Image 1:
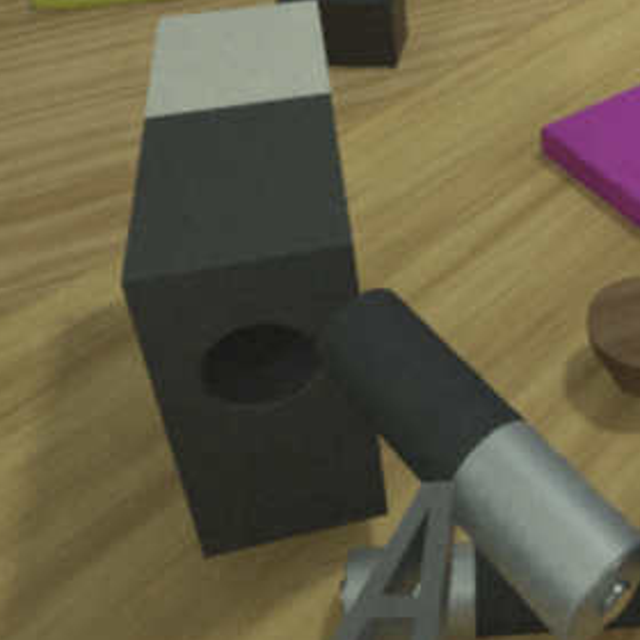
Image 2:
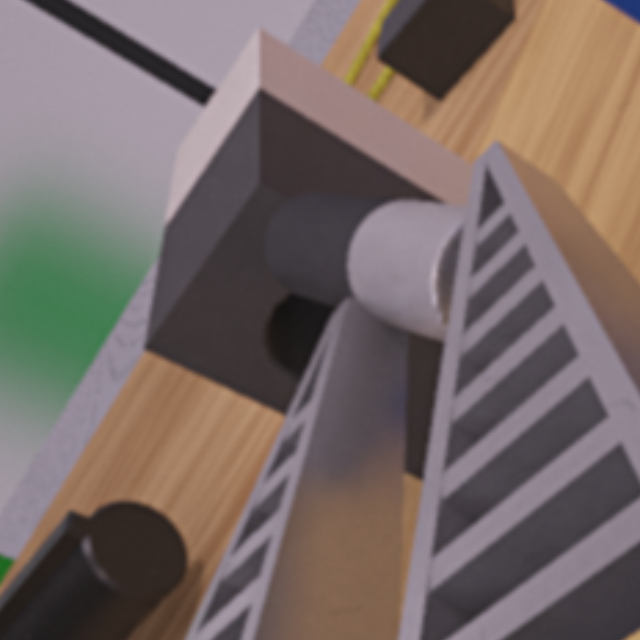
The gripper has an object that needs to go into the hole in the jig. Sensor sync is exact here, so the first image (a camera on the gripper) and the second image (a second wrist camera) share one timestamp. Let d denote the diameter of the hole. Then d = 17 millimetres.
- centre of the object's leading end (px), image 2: (314, 245)
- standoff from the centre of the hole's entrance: 7 mm
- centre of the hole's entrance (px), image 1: (261, 368)
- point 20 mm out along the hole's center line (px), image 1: (264, 480)
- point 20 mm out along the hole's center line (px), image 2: (332, 411)
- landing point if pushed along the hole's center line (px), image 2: (312, 221)
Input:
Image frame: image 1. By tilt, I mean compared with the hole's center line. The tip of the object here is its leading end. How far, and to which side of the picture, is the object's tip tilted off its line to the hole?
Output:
28° to the left
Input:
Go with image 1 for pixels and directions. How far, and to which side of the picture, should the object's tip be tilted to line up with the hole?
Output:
28° to the right
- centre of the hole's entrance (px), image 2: (325, 335)
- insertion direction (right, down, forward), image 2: [-0.21, -0.47, 0.86]
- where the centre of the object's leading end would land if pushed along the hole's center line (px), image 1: (352, 292)
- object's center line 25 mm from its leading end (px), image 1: (469, 446)
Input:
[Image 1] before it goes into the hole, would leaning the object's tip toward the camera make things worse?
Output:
yes
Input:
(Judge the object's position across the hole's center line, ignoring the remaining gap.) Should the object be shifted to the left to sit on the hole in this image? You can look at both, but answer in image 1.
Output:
Yes
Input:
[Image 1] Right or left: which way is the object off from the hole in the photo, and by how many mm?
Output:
Right, 14 mm
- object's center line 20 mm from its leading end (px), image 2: (374, 256)
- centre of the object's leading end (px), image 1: (357, 328)
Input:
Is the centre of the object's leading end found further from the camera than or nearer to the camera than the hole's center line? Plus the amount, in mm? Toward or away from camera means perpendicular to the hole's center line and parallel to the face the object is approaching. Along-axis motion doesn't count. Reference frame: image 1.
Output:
13 mm nearer
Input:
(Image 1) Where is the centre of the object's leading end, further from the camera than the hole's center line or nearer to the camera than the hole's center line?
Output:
nearer
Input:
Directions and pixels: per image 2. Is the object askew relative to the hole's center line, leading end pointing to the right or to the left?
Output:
left
